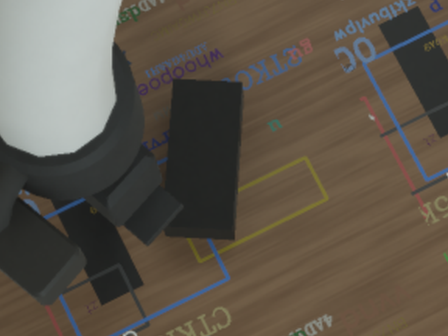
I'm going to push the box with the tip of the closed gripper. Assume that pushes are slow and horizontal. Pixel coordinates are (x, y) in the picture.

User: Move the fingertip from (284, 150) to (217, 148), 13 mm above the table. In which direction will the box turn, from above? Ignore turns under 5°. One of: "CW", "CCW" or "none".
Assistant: CCW
